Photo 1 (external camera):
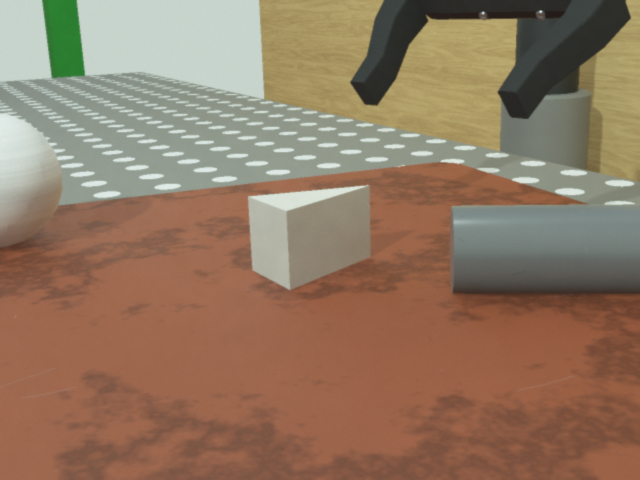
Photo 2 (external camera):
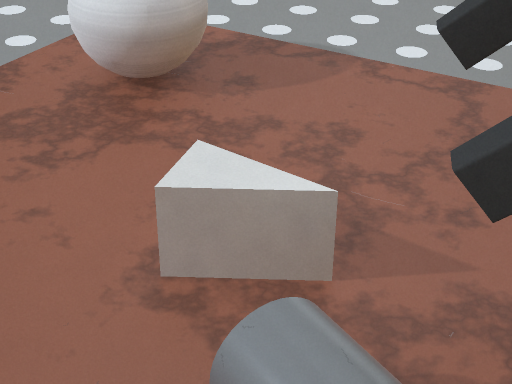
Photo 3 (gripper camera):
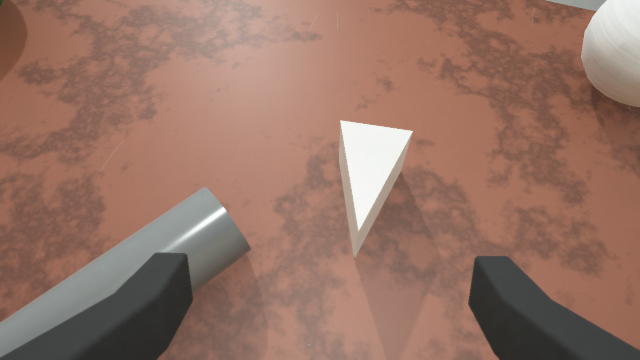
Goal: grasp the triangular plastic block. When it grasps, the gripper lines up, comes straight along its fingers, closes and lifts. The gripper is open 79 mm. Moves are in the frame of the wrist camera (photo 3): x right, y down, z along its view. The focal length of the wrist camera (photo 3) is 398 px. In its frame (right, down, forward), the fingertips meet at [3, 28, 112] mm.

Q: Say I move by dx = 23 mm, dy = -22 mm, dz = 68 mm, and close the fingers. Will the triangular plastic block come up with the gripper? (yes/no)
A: yes

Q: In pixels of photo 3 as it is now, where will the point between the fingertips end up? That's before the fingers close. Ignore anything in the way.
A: [376, 192]
